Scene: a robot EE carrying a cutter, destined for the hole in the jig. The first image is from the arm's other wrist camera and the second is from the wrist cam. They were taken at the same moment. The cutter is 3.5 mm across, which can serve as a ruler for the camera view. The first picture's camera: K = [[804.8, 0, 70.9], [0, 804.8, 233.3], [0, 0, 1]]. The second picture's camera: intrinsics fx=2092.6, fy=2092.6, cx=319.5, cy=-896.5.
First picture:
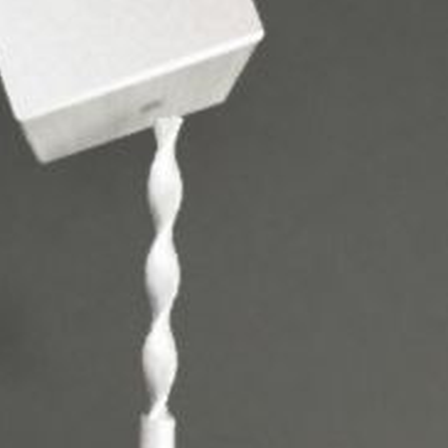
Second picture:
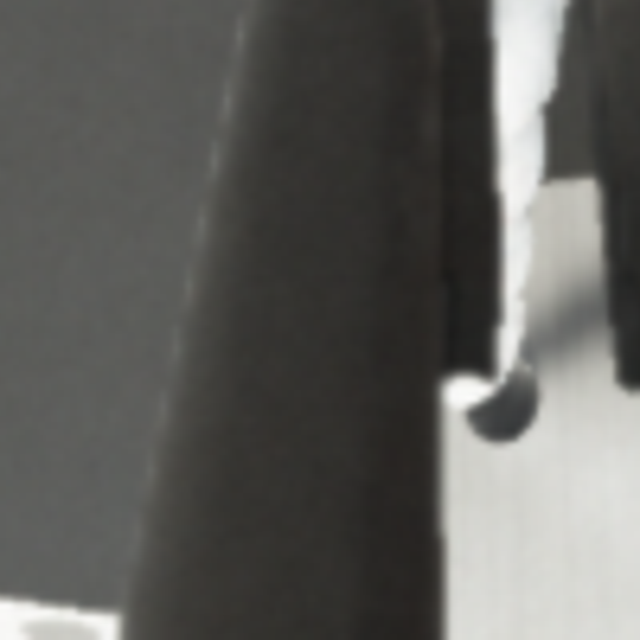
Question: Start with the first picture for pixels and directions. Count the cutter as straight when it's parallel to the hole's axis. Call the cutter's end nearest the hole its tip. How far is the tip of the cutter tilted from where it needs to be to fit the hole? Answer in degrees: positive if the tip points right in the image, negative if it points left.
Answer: +21.1°
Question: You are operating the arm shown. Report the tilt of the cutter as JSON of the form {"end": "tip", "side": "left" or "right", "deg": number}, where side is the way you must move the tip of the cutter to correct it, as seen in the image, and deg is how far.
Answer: {"end": "tip", "side": "left", "deg": 21.1}
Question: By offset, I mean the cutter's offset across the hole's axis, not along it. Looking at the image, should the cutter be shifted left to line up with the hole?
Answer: Yes
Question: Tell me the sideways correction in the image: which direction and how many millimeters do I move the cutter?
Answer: Left, 0.6 mm
